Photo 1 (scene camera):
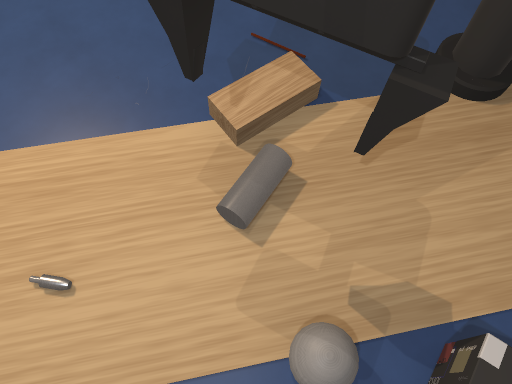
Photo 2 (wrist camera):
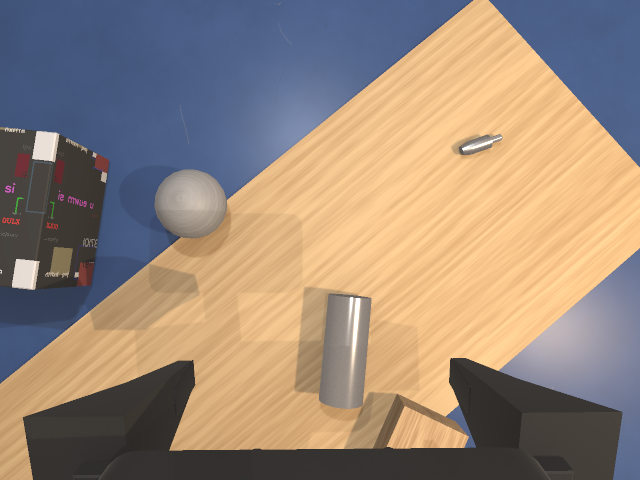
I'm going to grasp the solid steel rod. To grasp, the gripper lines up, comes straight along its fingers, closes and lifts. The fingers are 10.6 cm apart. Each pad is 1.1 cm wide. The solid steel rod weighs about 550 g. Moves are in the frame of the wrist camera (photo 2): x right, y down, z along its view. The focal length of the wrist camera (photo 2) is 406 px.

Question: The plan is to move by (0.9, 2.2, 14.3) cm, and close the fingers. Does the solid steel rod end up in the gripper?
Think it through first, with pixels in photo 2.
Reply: Open fingertips: (263, 340) and (401, 339)
Their height above the table: 1.7 cm
Way in: clear.
The fingers overlap it by 1.9 cm from their tips.
Width at the pads: 3.3 cm
Once gripped, the pads press on it head-on.
Weight: about 550 g
Center of mass: (345, 348)
The pads can hold that.
Answer: Yes.
